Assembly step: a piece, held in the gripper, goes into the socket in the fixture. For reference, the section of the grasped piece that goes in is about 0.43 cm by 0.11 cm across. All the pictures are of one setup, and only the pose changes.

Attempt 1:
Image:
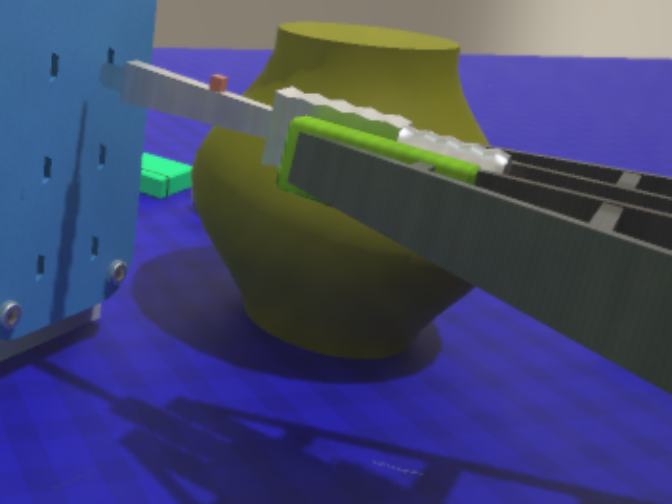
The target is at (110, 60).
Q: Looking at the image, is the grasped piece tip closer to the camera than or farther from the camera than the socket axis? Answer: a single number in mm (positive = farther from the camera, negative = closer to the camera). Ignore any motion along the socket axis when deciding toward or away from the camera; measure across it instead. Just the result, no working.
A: -4.5

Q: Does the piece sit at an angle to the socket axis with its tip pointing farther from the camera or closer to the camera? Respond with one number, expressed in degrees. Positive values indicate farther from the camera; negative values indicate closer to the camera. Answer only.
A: -7

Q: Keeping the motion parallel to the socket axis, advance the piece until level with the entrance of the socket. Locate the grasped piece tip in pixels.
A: (91, 70)

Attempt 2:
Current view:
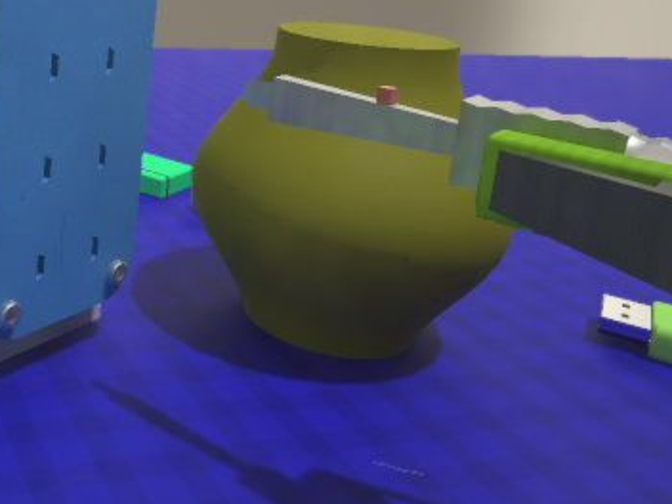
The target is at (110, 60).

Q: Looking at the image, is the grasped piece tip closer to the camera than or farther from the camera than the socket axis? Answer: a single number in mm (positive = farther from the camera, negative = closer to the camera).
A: 0.0

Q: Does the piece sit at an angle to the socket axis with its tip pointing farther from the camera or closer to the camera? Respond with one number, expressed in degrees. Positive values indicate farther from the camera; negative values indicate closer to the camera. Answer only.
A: 0

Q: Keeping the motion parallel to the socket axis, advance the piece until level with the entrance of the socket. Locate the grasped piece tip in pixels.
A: (110, 60)

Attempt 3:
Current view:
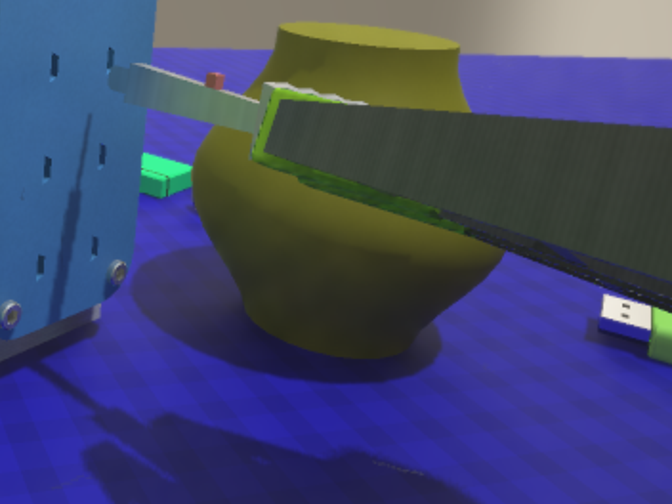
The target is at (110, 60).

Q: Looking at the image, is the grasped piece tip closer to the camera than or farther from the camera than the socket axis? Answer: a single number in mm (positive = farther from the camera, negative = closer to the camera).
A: -2.8

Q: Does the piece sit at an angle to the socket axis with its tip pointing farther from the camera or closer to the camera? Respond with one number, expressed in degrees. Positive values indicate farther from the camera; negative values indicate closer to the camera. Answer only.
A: 4

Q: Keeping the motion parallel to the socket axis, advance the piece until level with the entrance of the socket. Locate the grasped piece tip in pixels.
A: (97, 73)

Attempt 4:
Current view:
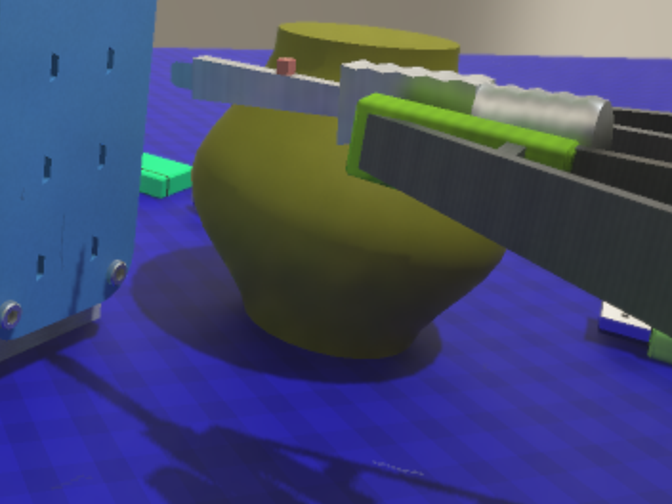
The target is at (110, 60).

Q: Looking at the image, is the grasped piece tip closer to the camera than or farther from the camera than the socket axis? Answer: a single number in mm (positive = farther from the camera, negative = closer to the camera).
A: 1.1

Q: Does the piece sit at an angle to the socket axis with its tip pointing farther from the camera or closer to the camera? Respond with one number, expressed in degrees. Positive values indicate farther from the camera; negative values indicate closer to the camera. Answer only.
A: 5

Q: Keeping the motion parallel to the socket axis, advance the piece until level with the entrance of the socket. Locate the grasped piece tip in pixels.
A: (114, 59)

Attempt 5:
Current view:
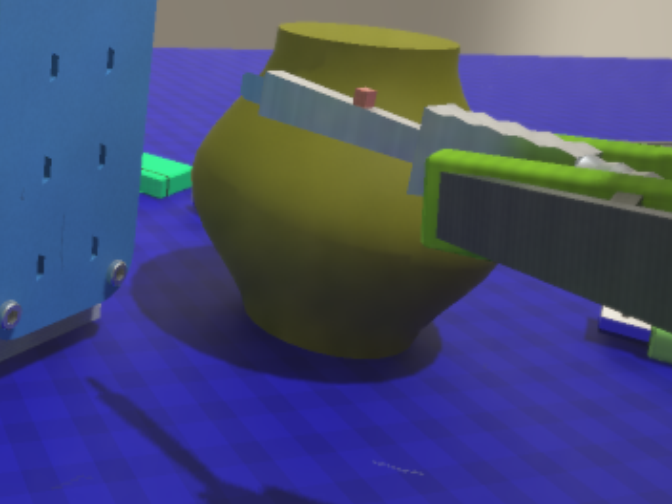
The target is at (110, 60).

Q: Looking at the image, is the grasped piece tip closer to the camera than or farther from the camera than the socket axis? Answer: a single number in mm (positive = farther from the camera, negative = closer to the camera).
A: 0.1

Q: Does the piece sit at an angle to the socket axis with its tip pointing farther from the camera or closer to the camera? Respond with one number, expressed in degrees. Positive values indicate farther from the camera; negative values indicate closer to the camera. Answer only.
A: 12

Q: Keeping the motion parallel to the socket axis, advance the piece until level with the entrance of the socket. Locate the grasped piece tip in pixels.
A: (112, 54)

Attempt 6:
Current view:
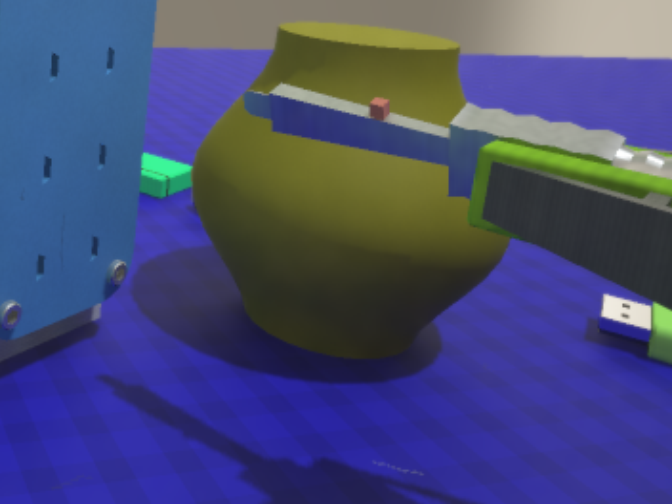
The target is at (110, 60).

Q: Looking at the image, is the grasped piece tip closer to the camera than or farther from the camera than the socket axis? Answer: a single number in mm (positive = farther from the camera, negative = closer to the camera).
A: 2.7

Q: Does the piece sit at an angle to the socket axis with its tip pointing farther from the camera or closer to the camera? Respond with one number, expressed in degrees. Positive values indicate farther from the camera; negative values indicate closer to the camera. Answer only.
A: 0

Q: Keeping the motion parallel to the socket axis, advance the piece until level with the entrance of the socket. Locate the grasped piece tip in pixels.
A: (118, 70)

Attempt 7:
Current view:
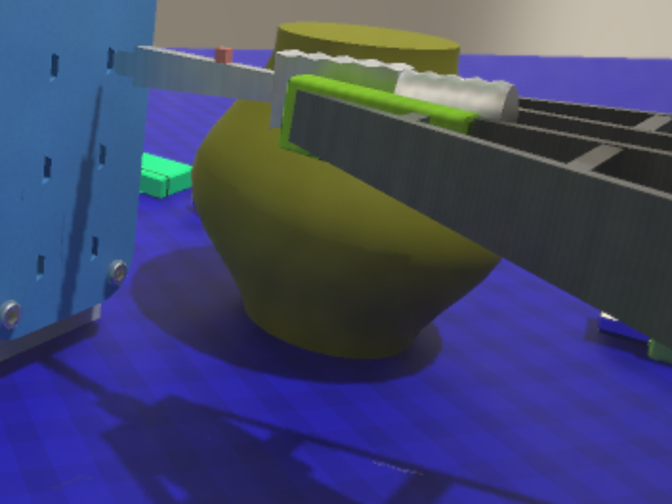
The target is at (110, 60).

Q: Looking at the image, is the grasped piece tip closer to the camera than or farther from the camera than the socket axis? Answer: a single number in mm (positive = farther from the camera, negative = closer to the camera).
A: -1.4

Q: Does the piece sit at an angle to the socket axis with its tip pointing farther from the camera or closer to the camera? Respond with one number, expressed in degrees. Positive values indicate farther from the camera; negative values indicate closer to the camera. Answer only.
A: 1

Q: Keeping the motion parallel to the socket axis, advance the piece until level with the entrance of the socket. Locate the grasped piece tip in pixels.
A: (105, 59)
